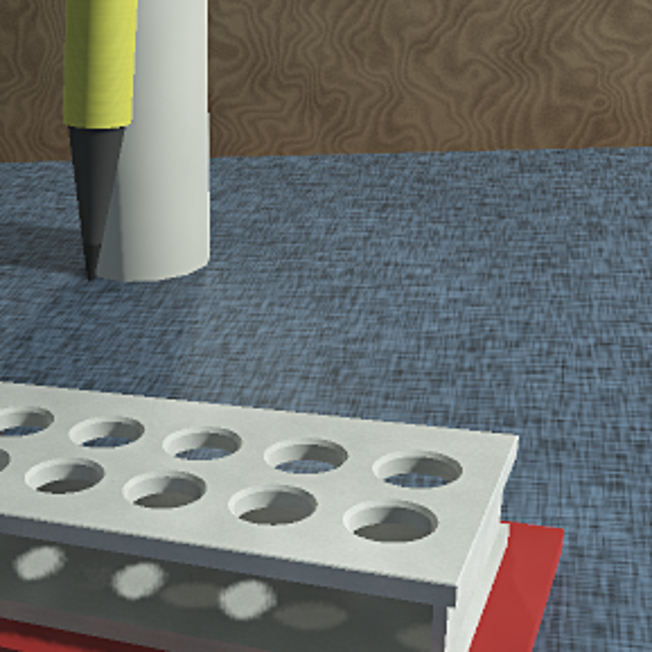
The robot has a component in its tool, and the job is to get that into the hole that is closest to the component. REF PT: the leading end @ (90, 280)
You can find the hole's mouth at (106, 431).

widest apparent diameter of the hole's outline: 67 px
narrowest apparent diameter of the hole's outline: 28 px
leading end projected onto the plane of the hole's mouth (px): (100, 432)
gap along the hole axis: 43.1 mm

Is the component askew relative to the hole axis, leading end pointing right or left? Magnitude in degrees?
left, 6°

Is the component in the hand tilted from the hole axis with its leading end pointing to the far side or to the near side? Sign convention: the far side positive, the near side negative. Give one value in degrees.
-1
